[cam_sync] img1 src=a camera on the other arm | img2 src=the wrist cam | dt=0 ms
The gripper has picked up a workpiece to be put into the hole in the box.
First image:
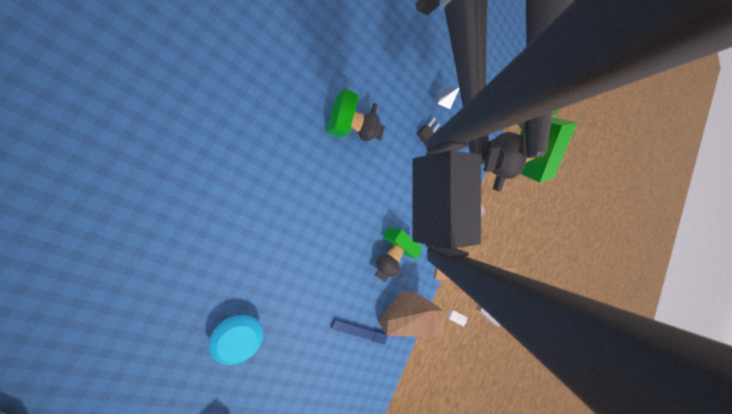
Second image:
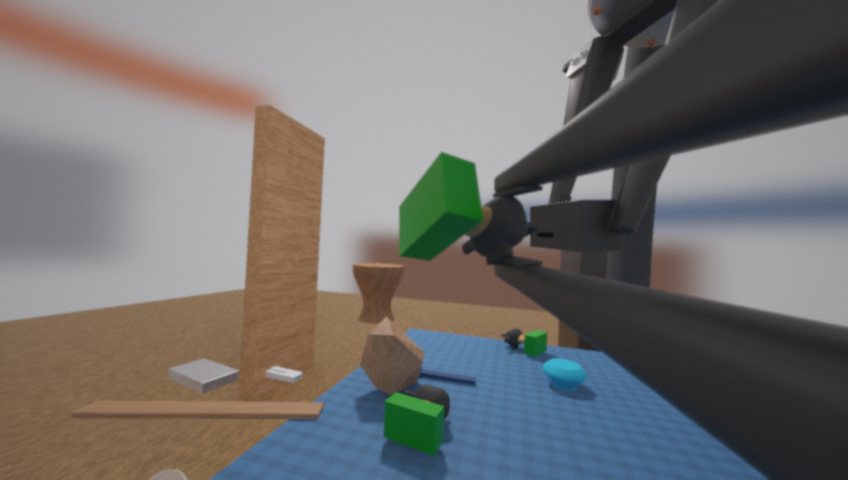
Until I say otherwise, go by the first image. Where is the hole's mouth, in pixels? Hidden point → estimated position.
[452, 211]

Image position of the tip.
[487, 160]

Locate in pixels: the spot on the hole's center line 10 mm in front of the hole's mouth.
[465, 211]

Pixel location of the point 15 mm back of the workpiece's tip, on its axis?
[507, 155]

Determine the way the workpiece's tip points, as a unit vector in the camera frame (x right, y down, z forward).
[-0.91, 0.24, -0.34]

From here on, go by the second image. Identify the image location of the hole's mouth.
[545, 234]

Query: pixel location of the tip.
[526, 234]

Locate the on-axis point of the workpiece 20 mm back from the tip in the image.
[486, 224]

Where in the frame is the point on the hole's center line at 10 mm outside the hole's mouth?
[527, 235]

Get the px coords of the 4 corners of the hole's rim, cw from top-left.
[537, 232], [553, 232], [553, 237], [537, 237]

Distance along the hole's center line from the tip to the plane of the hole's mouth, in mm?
26.9 mm

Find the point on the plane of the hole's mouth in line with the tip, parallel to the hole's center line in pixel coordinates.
[584, 232]

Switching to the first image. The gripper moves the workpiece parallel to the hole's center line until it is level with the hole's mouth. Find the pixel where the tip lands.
[455, 156]

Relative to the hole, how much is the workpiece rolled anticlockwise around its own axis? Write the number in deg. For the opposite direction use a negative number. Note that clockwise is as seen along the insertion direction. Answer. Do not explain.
28

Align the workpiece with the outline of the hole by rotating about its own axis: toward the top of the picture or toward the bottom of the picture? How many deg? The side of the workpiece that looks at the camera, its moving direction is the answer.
28° up

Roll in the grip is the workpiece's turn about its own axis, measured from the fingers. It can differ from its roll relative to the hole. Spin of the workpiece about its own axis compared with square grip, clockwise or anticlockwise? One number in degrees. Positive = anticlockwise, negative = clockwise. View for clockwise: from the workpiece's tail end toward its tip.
26

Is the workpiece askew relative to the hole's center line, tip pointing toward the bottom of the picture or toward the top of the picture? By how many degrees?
14° down

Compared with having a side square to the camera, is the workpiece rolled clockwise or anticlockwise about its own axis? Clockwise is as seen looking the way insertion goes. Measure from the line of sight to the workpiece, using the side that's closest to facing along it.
anticlockwise

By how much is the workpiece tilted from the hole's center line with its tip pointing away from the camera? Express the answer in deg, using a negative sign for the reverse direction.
11

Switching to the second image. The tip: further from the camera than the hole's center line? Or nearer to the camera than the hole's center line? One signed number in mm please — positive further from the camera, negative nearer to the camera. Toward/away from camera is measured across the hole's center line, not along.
-27.2

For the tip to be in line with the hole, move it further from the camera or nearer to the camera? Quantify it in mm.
27.2 mm further

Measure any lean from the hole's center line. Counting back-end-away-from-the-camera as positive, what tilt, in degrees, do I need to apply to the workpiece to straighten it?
13 degrees

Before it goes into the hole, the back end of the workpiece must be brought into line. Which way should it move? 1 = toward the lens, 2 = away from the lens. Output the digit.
2
